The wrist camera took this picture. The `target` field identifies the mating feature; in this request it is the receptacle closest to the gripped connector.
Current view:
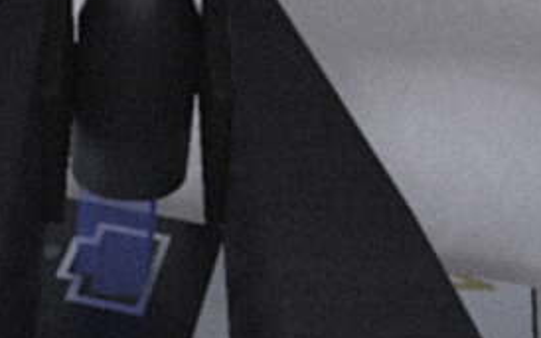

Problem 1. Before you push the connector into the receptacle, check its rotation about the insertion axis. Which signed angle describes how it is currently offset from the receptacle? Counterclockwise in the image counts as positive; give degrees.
+15°
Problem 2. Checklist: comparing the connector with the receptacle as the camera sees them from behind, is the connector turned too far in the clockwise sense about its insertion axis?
No
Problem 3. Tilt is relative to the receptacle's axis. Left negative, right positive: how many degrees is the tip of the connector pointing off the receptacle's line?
-2°
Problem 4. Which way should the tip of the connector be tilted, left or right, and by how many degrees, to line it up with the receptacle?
Right, 2 degrees
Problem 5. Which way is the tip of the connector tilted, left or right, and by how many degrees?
Left, 2 degrees
